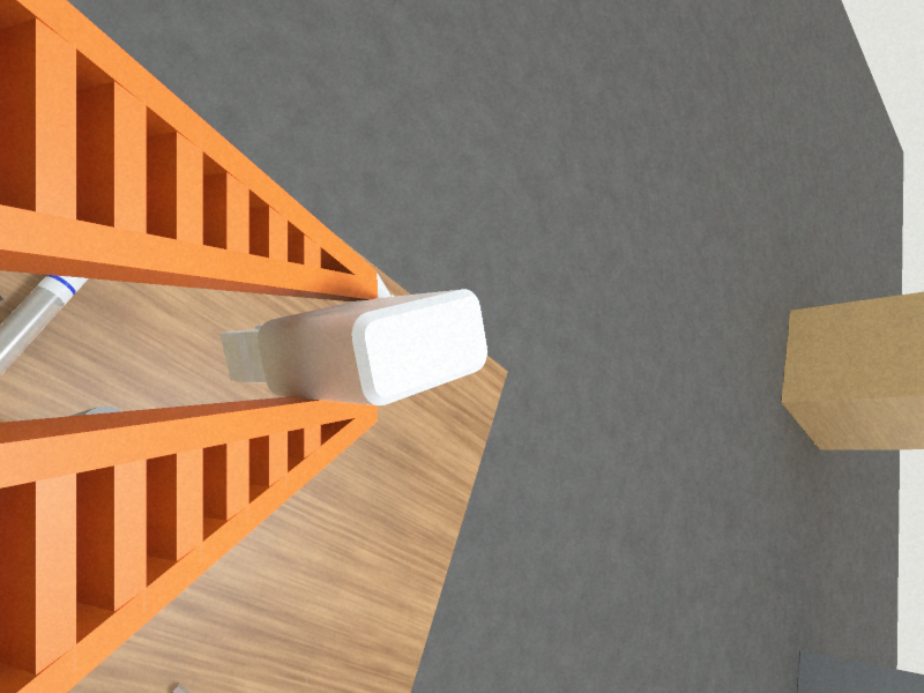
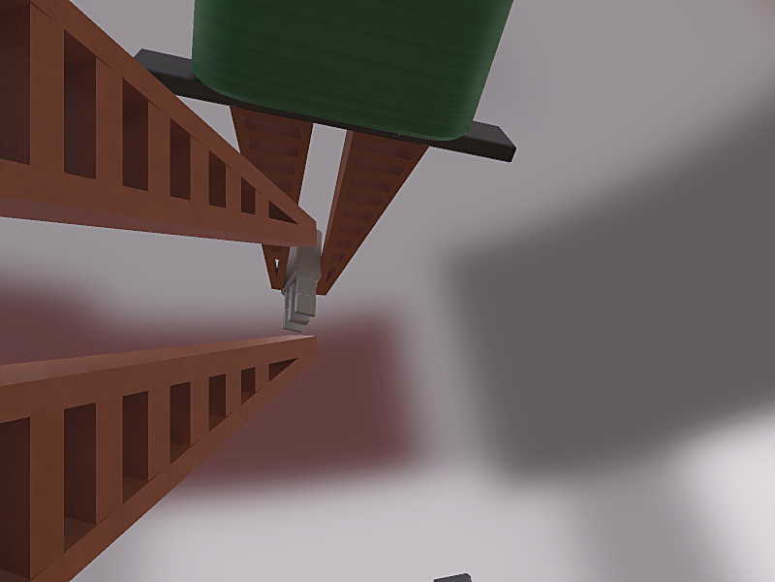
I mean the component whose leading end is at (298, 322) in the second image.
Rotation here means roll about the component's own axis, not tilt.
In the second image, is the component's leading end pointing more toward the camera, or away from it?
toward
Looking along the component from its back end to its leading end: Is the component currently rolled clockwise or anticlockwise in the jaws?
anticlockwise
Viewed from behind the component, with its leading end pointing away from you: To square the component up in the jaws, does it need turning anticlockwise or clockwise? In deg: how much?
13° clockwise
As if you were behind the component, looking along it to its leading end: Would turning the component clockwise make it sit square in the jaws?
yes
